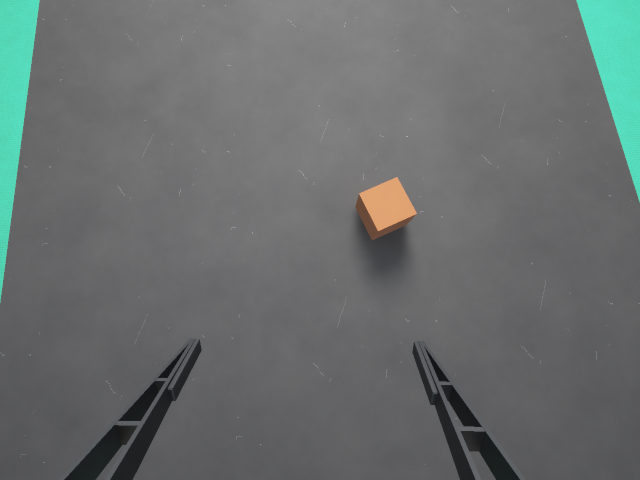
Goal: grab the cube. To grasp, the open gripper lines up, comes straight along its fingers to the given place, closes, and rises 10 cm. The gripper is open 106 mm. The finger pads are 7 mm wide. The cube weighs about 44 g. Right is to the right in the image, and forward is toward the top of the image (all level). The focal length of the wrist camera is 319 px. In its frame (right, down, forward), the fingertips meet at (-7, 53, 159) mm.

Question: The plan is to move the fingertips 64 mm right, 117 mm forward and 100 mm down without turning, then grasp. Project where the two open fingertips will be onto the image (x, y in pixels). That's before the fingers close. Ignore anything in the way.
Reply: (327, 194) and (448, 194)

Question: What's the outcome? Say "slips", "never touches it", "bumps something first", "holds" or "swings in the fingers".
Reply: holds

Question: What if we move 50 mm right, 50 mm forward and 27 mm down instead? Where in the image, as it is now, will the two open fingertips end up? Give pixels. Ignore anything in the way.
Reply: (304, 255) and (477, 256)

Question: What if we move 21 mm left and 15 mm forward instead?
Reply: (162, 313) and (368, 315)

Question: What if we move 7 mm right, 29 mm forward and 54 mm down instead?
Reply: (243, 291) and (398, 292)

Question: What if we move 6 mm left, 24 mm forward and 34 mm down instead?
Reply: (215, 297) and (386, 298)

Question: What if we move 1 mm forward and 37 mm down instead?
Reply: (224, 336) and (396, 338)

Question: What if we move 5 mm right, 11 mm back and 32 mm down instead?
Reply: (229, 358) and (408, 360)

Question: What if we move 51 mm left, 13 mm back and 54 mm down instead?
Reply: (154, 356) and (314, 358)

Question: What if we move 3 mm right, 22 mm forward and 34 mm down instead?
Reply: (228, 301) and (400, 302)
